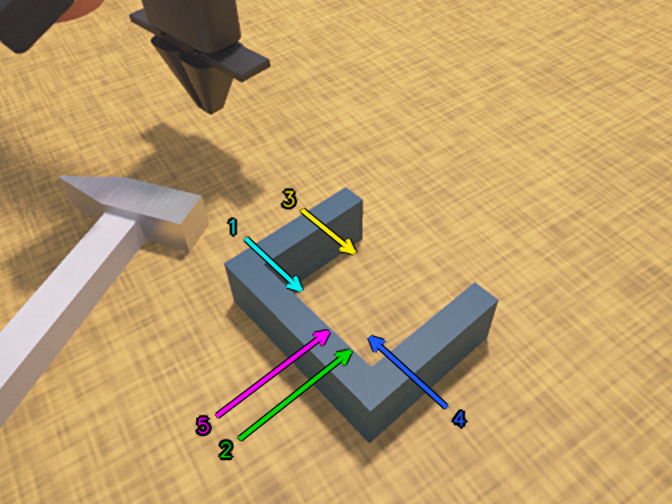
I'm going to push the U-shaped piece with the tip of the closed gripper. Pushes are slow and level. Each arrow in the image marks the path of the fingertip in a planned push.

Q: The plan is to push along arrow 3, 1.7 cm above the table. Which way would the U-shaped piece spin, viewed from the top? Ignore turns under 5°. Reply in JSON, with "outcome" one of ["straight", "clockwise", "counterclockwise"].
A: {"outcome": "clockwise"}
